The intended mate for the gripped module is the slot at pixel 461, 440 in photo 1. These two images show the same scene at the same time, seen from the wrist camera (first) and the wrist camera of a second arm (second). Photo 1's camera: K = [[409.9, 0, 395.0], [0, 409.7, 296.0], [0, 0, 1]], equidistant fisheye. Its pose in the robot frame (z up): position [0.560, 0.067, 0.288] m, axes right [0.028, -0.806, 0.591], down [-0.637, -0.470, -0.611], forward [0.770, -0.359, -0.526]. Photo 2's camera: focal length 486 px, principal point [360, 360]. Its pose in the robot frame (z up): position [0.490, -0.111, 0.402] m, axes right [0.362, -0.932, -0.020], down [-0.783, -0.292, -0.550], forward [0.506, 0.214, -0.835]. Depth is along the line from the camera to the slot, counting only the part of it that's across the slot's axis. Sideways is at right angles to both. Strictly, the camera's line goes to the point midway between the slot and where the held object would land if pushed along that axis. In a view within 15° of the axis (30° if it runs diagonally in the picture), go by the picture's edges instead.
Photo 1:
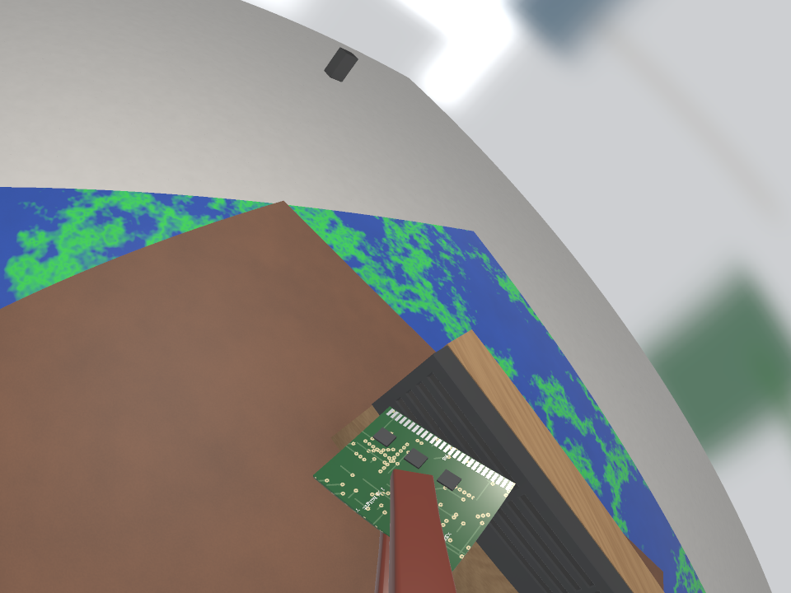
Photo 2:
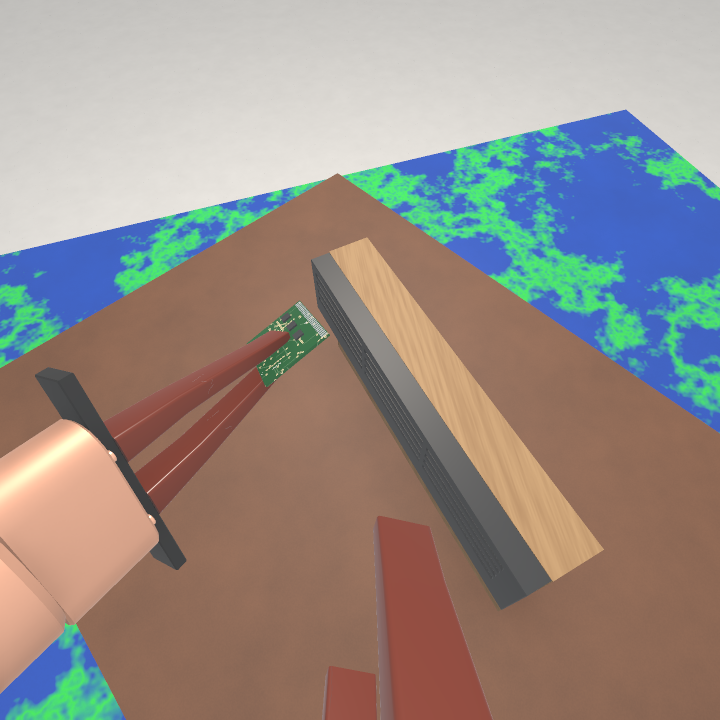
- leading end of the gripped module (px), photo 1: [449, 445]
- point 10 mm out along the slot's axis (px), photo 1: [449, 452]
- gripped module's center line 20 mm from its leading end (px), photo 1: [416, 483]
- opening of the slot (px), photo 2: [338, 316]
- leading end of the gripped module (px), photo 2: [313, 316]
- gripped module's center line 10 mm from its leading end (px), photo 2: [299, 327]
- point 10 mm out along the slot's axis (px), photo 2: [321, 323]
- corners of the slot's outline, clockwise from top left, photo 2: [317, 281], [361, 351], [361, 354], [317, 284]
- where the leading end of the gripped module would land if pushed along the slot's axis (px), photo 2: [335, 307]
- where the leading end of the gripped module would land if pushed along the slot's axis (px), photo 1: [464, 429]
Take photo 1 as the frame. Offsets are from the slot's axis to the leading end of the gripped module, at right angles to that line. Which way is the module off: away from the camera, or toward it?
toward
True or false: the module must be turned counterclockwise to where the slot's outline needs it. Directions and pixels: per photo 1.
False
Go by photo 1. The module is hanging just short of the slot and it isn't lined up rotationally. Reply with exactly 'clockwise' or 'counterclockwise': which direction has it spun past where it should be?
counterclockwise
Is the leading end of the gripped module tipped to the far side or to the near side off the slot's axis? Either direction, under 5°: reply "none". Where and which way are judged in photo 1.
near side
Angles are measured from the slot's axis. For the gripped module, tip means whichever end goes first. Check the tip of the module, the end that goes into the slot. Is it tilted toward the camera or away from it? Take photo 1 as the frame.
Toward the camera
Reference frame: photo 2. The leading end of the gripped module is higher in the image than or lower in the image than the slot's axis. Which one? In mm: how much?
5 mm higher
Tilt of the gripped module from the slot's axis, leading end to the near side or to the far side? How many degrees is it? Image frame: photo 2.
10° to the near side
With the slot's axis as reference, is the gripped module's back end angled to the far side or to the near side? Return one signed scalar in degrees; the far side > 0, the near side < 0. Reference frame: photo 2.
10
